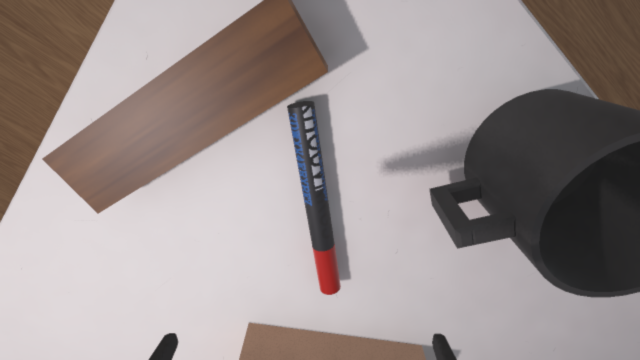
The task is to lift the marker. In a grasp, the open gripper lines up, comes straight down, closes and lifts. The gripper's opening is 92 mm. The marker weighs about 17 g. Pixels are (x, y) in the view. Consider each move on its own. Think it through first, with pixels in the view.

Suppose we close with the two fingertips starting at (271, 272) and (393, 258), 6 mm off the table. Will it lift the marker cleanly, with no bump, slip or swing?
Way in: clear.
The fingers overlap it by 10 mm from their tips.
Width at the pads: 15 mm
Once gripped, the pads press on it head-on.
Weight: about 17 g
Center of mass: (317, 208), 51 mm horizontally from the middle of where it's gripped
The pads can hold that.
Answer: Yes.

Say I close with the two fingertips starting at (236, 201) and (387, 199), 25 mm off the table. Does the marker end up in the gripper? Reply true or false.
Way in: clear.
Between the pads: nothing. They close 9 mm short of it.
Answer: false

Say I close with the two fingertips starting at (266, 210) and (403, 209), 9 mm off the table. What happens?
Way in: clear.
The fingers overlap it by 7 mm from their tips.
Width at the pads: 15 mm
Once gripped, the pads press on it about 5° from head-on.
Weight: about 17 g
Center of mass: (317, 208), 1 mm horizontally from the middle of where it's gripped
The pads can hold that.
Answer: It's held firmly, and lifts cleanly.
